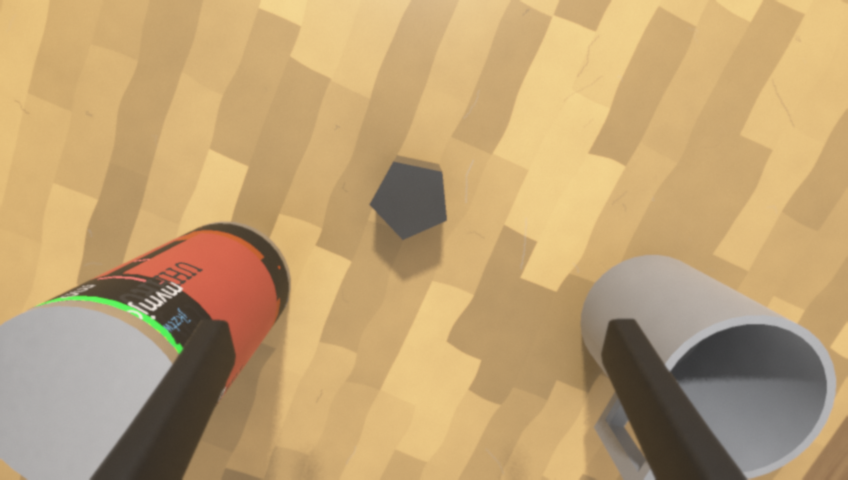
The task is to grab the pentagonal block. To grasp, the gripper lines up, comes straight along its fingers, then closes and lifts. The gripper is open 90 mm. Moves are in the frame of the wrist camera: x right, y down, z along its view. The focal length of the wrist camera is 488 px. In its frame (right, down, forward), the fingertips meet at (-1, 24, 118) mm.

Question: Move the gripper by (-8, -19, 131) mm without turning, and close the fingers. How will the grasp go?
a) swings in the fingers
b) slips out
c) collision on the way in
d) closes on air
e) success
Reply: d

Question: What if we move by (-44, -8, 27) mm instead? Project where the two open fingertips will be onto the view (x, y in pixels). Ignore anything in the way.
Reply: (121, 293) and (424, 292)

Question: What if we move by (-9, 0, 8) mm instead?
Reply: (208, 333) and (557, 332)

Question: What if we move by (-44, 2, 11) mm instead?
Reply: (82, 337) and (423, 336)

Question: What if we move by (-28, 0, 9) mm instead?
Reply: (137, 332) and (484, 331)
